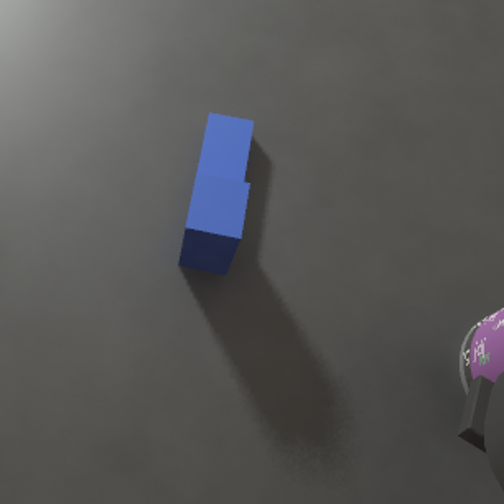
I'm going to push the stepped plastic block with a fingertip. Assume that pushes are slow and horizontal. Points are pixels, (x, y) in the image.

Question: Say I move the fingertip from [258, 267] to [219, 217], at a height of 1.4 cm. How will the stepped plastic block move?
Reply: It slides, and turns clockwise by about 20° (seen from above).
